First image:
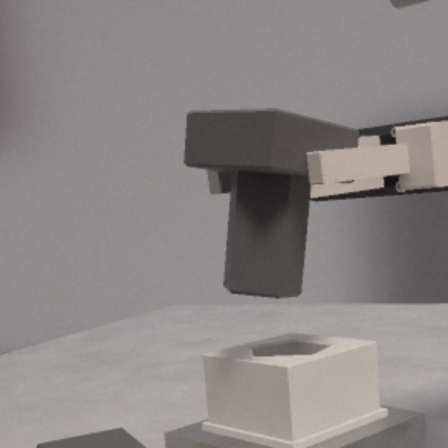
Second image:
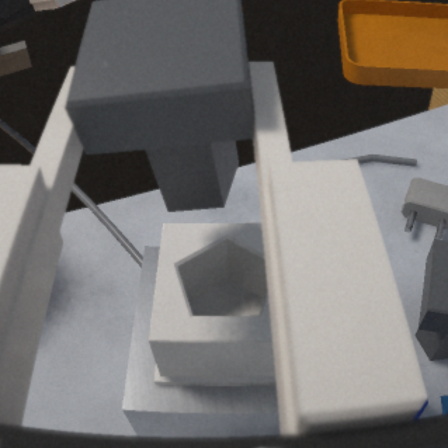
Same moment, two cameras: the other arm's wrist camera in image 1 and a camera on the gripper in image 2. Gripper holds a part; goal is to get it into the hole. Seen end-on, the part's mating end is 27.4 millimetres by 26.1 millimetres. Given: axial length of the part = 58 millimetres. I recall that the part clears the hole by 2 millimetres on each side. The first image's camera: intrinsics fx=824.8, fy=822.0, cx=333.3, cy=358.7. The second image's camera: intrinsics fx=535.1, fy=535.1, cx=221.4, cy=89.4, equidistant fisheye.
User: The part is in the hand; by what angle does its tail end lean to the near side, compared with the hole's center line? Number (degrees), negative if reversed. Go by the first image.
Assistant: -3
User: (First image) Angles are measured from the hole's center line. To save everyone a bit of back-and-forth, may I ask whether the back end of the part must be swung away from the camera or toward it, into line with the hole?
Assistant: Toward
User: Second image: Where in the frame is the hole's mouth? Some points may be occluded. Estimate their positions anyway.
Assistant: [226, 277]
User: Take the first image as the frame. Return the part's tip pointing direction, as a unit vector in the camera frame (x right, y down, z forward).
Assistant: [-0.10, 0.98, 0.15]
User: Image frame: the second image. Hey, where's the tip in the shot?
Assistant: [196, 181]
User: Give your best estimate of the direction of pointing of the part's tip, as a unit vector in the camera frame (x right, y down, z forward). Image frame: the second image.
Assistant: [0.12, 0.71, 0.69]
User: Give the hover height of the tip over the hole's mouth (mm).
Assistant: 23.4 mm
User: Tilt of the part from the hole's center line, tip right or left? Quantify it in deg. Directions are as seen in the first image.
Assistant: left, 9 degrees
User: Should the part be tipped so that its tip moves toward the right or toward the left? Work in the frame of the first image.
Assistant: Its tip should move toward the right.
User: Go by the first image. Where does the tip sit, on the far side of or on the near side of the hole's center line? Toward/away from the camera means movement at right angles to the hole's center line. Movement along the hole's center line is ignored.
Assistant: near side
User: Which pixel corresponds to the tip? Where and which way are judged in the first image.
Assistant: [259, 294]
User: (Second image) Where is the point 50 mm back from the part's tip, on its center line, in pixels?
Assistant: [165, 61]
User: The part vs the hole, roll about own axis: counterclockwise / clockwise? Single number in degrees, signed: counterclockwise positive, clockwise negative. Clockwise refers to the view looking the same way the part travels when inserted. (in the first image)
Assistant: 2
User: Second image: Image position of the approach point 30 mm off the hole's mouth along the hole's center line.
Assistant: [222, 216]
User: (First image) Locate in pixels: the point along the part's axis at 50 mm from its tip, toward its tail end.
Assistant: [272, 144]
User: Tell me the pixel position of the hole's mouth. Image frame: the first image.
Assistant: [289, 347]
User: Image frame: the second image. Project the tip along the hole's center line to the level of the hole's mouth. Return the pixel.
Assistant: [201, 228]
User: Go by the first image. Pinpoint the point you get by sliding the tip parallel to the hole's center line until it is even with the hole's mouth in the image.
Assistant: [265, 360]
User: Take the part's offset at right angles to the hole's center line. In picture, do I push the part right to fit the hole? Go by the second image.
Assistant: Yes
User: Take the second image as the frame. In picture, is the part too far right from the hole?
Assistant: No
